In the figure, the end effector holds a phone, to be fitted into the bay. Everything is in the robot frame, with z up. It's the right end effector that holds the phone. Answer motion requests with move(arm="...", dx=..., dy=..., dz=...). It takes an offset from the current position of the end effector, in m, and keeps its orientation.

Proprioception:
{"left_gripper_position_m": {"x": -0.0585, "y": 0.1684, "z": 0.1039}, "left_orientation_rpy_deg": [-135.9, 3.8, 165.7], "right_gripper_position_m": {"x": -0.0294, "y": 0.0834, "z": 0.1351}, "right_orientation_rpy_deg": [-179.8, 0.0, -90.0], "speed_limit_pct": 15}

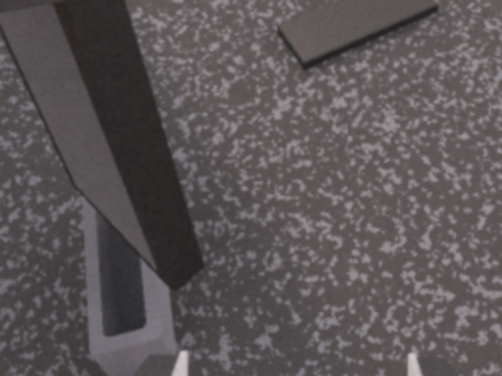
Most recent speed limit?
15%

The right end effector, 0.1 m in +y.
move(arm="right", dx=0.0000, dy=0.1000, dz=0.0000)
